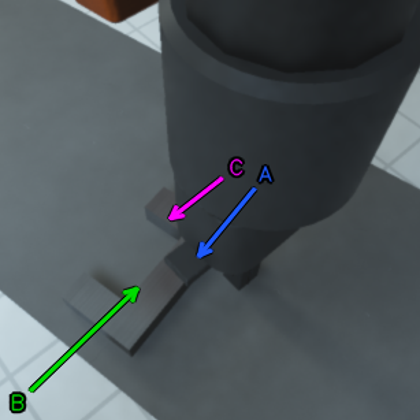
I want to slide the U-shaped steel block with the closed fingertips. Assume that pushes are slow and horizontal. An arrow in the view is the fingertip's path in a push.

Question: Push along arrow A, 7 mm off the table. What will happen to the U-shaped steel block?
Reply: It slides, and turns clockwise by about 10° (seen from above).
